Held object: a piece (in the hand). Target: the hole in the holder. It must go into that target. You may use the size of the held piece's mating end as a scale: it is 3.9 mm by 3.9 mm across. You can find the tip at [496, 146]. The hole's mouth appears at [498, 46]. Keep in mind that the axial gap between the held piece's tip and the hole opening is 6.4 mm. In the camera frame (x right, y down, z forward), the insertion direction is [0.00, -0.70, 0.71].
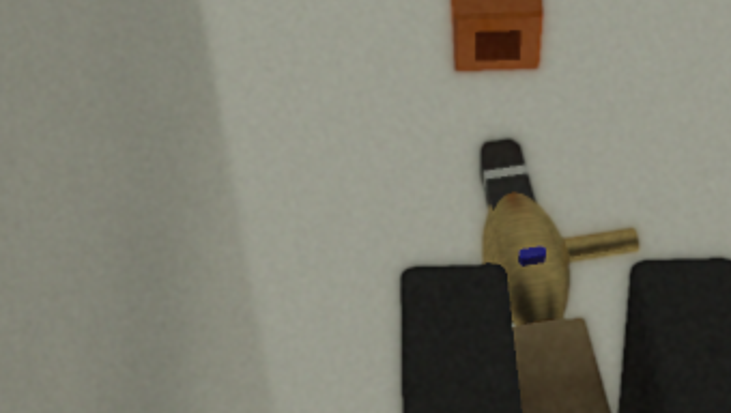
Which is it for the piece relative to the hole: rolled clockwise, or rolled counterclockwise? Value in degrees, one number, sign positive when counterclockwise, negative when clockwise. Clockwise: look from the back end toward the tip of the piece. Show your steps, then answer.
Across its tip, its midline runs from [482, 148] to [510, 144]
Matched to the hole, that would run from [482, 148] to [510, 144]
So it's rolled about 0°
=> 0

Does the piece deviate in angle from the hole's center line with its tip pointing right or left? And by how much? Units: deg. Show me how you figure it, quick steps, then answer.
Tip at [496, 146]
20 mm back along its center line: [549, 355]
If it were straight, that would be at [514, 352]
The difference has a component of 34.4 px right
At about 12.61 px/mm, that's 34.4 / 12.61 = 2.7 mm
Its back end leans asin(2.7 / 20) = 8° that way, so its tip points left
=> Left, 8°

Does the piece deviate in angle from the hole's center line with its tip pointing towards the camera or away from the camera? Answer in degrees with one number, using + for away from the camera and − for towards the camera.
-3

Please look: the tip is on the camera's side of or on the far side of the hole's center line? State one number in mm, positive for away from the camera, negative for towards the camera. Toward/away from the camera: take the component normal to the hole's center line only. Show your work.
Tip at [496, 146], hole at [498, 46]
Gap along the axis ≈ 6.4 mm
Pushed straight in, it lands at [491, 90]
Its miss has a component of 43.9 px away from the camera
Scale that way ≈ 6.87 px/mm
Offset = 43.9 / 6.87 = 6.4 mm
=> 6.4
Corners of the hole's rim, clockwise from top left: [475, 31], [521, 30], [520, 60], [475, 61]
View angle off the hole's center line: 50°
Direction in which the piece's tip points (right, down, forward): [-0.15, -0.72, 0.67]
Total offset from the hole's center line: 6.5 mm
